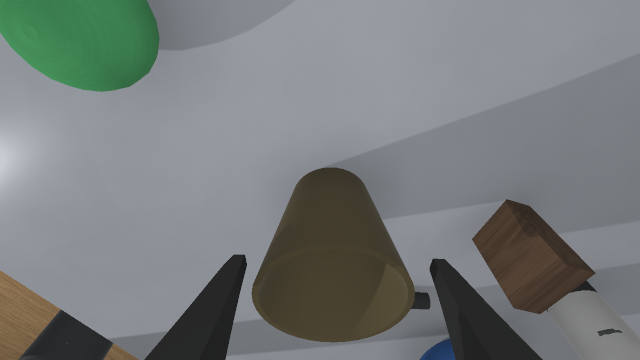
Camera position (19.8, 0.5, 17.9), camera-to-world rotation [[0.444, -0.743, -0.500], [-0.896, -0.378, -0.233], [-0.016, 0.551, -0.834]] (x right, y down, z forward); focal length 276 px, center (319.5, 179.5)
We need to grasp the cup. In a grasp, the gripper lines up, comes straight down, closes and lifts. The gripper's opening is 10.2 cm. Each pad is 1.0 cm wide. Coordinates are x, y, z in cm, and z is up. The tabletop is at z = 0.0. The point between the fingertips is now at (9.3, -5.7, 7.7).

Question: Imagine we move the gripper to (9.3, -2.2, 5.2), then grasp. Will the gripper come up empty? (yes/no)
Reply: yes

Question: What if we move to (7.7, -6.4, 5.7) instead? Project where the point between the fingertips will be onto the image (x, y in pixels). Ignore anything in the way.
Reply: (335, 254)

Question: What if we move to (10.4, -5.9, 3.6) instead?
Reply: (347, 202)

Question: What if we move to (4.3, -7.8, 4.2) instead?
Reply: (330, 272)

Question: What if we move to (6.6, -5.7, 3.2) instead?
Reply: (318, 233)
